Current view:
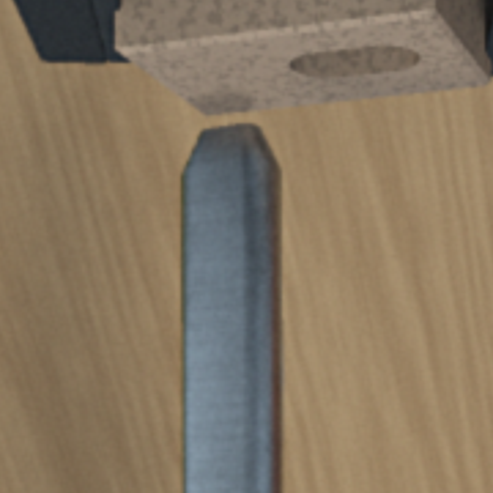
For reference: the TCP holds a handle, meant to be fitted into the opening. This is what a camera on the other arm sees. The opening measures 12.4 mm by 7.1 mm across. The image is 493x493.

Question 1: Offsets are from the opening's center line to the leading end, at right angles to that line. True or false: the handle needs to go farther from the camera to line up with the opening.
False
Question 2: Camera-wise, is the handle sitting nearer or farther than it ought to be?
farther
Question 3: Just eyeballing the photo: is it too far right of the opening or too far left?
It's too far left.
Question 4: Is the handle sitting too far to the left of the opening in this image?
Yes
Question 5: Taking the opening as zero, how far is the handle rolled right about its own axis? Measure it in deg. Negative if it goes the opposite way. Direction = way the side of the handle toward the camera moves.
-11
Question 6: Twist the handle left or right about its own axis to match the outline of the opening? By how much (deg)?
11 degrees right
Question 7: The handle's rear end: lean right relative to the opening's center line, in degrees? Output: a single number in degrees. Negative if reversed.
0
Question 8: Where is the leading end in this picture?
(230, 130)
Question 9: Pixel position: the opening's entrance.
(354, 62)
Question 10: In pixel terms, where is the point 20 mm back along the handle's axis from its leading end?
(231, 344)
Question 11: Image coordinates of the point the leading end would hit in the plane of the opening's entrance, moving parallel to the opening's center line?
(230, 77)
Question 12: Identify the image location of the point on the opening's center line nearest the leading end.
(354, 116)
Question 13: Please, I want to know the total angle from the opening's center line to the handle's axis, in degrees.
1
